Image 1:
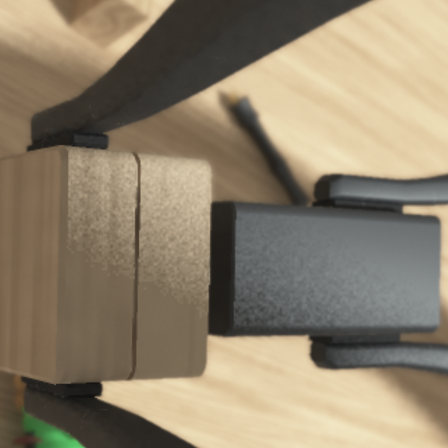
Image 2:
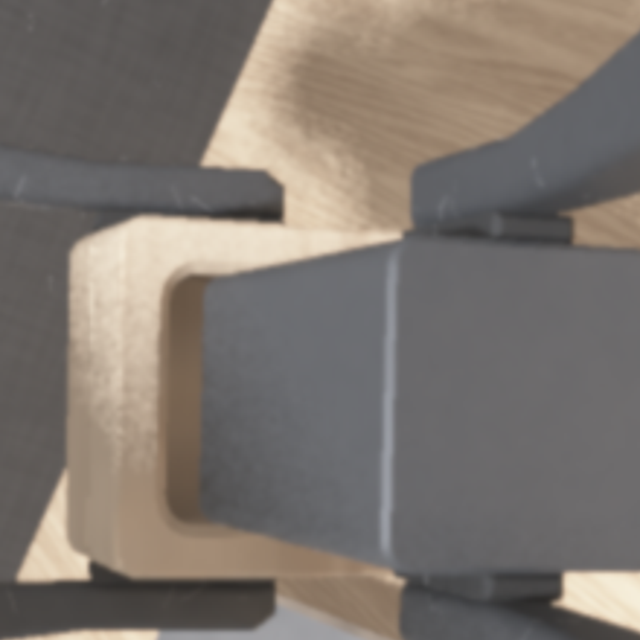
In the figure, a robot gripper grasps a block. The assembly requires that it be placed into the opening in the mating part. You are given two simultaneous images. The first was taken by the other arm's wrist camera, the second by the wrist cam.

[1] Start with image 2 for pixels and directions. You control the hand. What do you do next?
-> It's lined up and straight, so slide it straight in.
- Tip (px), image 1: x=190, y=268
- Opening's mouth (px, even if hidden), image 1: x=148, y=266
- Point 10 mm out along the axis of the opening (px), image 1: x=200, y=268
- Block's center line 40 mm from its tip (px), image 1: x=370, y=272
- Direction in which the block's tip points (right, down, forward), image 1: [-0.87, -0.02, -0.49]
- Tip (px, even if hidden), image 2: x=320, y=402
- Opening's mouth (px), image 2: x=292, y=401
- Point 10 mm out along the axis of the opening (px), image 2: x=327, y=402
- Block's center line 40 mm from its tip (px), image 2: x=504, y=407
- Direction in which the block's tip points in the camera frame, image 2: [-0.37, -0.04, 0.93]
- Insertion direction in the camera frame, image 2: [-0.37, -0.04, 0.93]
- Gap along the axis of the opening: 8.1 mm
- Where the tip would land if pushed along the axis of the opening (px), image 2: x=292, y=401
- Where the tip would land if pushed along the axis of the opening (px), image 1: x=148, y=266
